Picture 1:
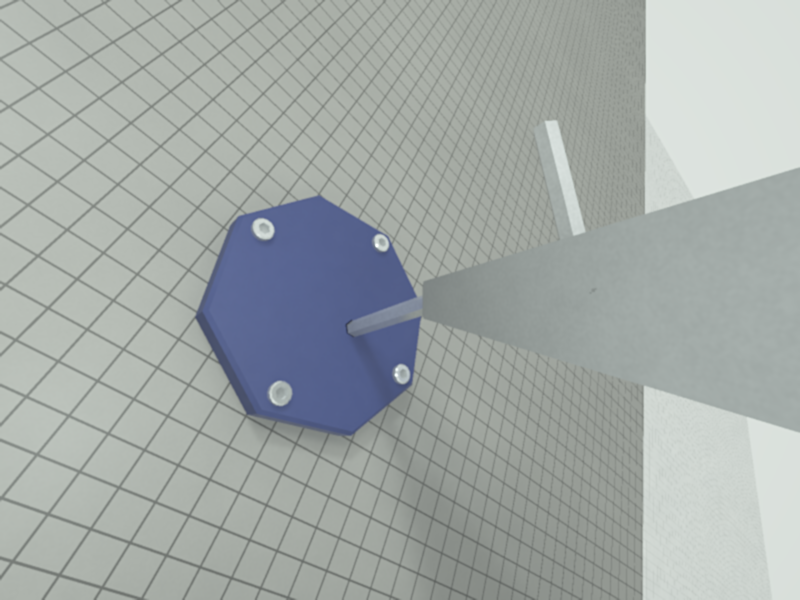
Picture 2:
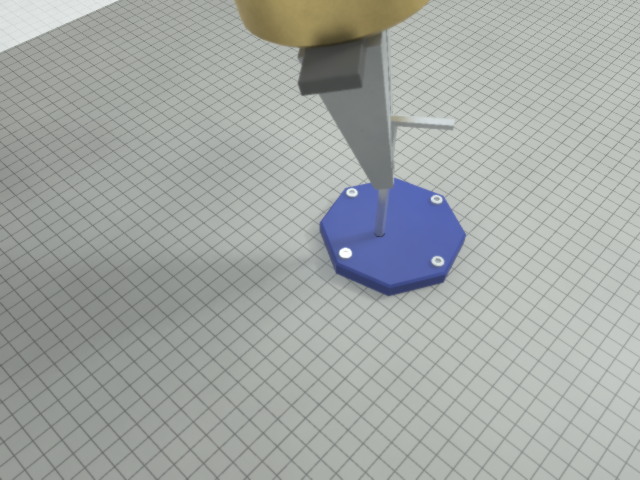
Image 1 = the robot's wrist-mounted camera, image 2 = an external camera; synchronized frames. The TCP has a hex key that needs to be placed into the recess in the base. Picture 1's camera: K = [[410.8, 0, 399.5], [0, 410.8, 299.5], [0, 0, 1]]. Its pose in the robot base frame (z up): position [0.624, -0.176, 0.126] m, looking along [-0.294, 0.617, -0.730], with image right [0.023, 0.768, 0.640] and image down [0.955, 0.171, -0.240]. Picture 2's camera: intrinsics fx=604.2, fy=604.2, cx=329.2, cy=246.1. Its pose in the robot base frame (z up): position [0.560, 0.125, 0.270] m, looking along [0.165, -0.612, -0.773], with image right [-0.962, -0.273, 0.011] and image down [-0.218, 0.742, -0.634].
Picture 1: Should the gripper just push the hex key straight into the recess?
Yes. It's lined up and straight, so slide it straight in.
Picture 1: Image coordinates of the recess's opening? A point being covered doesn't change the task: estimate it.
x=352, y=328
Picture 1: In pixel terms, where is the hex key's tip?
x=353, y=328
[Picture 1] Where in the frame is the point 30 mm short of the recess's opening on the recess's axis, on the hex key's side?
x=409, y=309
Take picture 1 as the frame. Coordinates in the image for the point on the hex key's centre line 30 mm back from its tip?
x=410, y=309
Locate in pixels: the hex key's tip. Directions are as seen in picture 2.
x=379, y=233
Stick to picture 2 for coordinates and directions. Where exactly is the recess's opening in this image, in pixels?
x=379, y=233
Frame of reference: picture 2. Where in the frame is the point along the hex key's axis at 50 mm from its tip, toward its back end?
x=386, y=169
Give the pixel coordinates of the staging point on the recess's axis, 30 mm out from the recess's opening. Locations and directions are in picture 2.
x=383, y=196
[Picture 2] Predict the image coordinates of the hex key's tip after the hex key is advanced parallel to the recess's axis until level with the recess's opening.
x=379, y=233
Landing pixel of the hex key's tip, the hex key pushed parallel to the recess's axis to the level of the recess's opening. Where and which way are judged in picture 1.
x=352, y=329
